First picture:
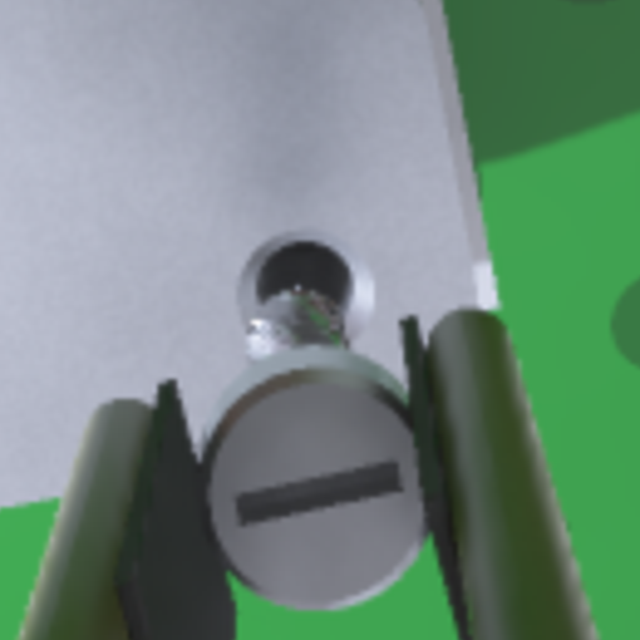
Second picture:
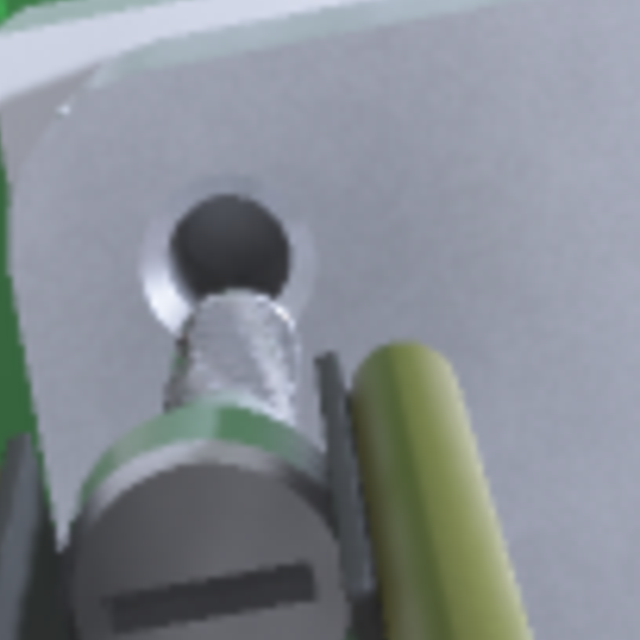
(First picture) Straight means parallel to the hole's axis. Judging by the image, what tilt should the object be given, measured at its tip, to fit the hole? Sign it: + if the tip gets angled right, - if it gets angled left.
1.5°
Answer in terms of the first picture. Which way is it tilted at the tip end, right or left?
left
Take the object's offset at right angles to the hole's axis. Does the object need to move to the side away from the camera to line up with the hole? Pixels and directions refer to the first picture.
Yes
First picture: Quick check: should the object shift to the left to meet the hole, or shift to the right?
It should shift to the right.
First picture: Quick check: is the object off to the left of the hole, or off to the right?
It's off to the left.
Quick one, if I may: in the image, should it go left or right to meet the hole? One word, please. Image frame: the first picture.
right
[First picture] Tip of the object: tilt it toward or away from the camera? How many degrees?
Toward, 8.0°
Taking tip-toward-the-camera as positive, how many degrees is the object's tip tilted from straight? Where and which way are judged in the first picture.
-8.0 degrees
